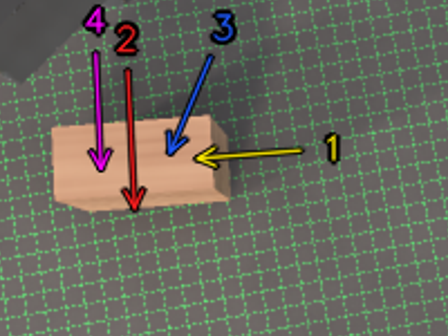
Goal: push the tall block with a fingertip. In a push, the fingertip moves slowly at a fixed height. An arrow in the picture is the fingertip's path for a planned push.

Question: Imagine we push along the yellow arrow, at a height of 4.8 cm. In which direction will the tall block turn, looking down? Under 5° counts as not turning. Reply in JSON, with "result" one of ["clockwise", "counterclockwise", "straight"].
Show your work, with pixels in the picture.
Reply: The push goes from (300, 150) to (197, 158).
In the picture, it goes mostly left.
The center of mass is at (146, 166). Projected to the push's height, it's at (139, 162).
The push's line passes through the center of mass.
Pushing left, through the center of mass, slides it with almost no turn.
Answer: {"result": "straight"}
